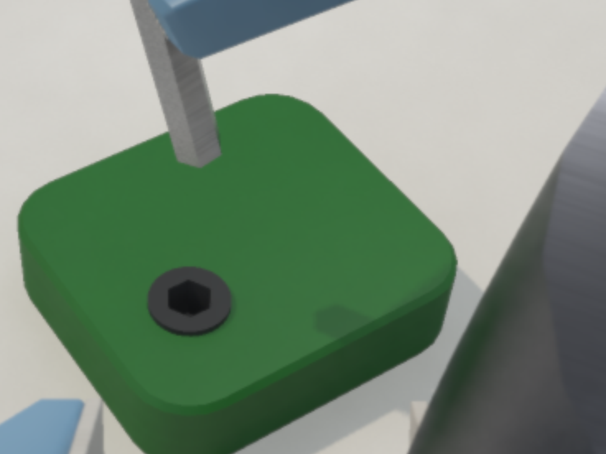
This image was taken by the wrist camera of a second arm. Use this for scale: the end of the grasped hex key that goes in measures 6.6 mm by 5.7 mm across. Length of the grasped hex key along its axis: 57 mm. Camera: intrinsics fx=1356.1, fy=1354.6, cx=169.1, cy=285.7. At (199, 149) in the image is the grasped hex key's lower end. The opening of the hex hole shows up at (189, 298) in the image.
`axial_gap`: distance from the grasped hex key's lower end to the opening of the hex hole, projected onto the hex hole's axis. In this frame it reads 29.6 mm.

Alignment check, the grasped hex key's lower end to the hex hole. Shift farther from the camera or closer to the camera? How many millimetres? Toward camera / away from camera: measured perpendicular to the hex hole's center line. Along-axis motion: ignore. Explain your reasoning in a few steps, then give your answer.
Bottom at (199, 149), hex hole at (189, 298)
Gap along the axis ≈ 29.6 mm
Pushed straight in, it lands at (194, 294)
Its miss has a component of 4.0 px farther from the camera
Scale that way ≈ 5.26 px/mm
Offset = 4.0 / 5.26 = 0.8 mm
Answer: Closer, 0.8 mm
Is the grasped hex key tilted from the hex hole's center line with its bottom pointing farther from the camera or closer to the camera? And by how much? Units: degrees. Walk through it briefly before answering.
If it were straight, the grasped hex key would be seen about 46° from end-on
It's seen about 39° from end-on
Its back end leans 46 - 39 = 7° closer to the camera, so its bottom points farther from the camera
Answer: Farther, 7°
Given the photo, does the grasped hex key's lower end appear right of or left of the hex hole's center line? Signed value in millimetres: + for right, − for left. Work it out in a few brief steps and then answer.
Bottom at (199, 149), hex hole at (189, 298)
Gap along the axis ≈ 29.6 mm
Pushed straight in, it lands at (194, 294)
Its miss has a component of 4.8 px right
Scale that way ≈ 6.82 px/mm
Offset = 4.8 / 6.82 = 0.7 mm
Answer: 0.7
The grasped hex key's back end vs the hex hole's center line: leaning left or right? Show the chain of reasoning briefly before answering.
Bottom at (199, 149)
10 mm back along its center line: (185, 100)
If it were straight, that would be at (201, 92)
The difference has a component of 15.0 px left
At about 8.05 px/mm, that's 15.0 / 8.05 = 1.9 mm
Its back end leans asin(1.9 / 10) = 11° that way, so its bottom points right
Answer: Left
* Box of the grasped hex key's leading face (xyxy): [177, 130, 221, 169]
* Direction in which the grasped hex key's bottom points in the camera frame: [0.18, 0.53, 0.83]
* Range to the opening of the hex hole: 19.9 cm
